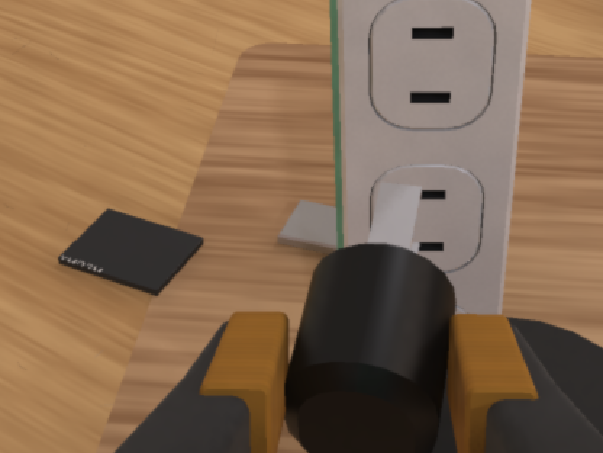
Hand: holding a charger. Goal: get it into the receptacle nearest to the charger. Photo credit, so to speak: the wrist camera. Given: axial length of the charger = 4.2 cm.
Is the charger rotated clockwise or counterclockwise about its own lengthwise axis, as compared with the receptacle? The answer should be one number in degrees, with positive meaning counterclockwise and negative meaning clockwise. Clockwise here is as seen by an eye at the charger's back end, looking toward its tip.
-1

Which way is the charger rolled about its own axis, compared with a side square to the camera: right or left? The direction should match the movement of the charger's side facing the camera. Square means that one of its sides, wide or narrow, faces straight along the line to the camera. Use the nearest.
left

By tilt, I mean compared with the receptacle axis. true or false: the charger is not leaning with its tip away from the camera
true

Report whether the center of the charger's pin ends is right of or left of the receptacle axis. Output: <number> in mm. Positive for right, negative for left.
-5.9

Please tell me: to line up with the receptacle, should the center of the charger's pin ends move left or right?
right

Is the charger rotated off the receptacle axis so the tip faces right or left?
right

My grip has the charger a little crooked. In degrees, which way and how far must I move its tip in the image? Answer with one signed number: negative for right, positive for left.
9°

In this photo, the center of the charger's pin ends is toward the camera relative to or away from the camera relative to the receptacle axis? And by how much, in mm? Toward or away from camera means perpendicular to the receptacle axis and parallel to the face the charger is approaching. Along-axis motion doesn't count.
away, 8.5 mm

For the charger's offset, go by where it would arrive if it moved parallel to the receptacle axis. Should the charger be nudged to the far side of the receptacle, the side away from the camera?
No

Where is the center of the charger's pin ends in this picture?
(400, 214)

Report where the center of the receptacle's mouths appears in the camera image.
(431, 66)

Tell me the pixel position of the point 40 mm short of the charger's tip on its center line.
(358, 425)

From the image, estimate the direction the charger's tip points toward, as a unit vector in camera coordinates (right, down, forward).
[0.18, -0.75, 0.63]

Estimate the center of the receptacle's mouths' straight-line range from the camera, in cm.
20.6 cm

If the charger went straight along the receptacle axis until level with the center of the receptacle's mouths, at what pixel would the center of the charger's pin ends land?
(398, 109)

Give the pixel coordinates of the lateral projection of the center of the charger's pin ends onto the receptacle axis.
(437, 169)
